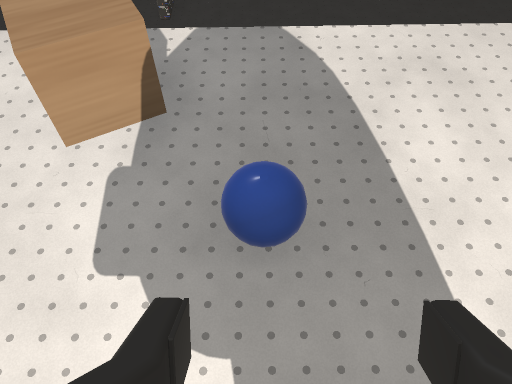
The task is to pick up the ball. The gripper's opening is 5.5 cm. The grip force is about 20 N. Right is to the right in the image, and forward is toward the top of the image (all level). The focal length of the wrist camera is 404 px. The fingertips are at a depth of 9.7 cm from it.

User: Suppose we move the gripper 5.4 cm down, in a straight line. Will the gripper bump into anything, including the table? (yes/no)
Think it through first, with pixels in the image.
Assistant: Path of the gripper's tip: (304, 329) to (291, 380)
Height above the table: 6.9 cm to 1.5 cm
Nothing is in the way.
Answer: no
